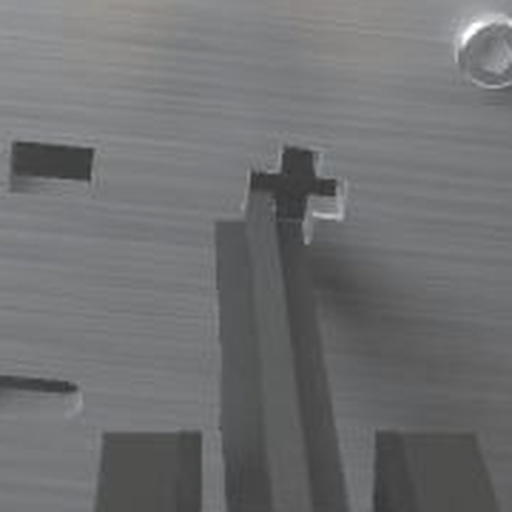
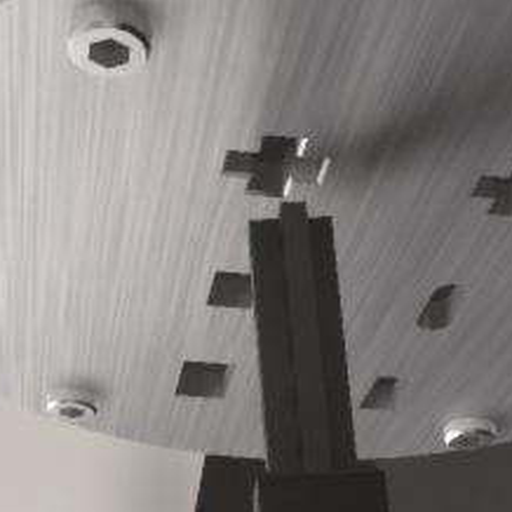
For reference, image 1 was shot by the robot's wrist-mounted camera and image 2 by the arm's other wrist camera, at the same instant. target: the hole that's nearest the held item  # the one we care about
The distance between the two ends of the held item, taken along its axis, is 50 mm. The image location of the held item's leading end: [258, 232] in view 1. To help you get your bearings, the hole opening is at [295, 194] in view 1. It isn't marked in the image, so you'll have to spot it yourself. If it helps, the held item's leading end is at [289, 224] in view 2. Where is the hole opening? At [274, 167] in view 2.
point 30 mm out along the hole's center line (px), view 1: [340, 416]
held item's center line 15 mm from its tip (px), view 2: [302, 367]
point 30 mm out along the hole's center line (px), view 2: [273, 466]
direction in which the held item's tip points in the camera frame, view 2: [-0.05, -0.94, 0.32]
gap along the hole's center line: 4 mm
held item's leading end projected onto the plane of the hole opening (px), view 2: [289, 191]
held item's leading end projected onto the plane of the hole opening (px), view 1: [255, 212]

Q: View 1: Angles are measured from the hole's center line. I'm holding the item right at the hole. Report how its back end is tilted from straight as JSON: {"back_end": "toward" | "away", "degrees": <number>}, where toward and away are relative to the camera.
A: {"back_end": "away", "degrees": 4}

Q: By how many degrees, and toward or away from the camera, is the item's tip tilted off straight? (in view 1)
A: 4 degrees, toward the camera.

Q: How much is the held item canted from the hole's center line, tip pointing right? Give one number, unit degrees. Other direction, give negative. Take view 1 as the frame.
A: 1

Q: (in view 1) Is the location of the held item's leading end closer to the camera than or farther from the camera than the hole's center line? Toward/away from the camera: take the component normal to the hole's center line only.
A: farther

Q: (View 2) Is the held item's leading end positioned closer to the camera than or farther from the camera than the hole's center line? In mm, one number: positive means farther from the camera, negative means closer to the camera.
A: 4

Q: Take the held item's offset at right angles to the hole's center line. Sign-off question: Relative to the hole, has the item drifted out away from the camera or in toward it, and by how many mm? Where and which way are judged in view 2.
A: Out away from the camera, 4 mm
